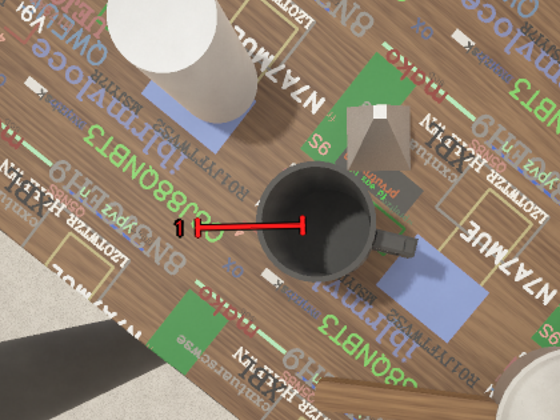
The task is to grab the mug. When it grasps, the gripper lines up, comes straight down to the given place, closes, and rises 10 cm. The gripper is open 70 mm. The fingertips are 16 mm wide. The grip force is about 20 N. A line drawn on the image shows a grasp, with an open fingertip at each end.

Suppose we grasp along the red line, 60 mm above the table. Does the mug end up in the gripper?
Yes
